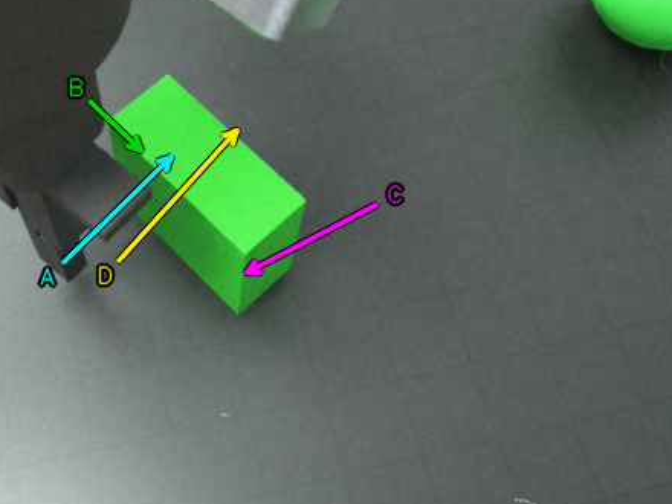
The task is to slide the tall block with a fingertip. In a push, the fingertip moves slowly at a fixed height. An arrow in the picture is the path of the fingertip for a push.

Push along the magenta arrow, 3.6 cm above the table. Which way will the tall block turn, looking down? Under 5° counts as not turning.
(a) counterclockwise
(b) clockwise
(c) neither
b
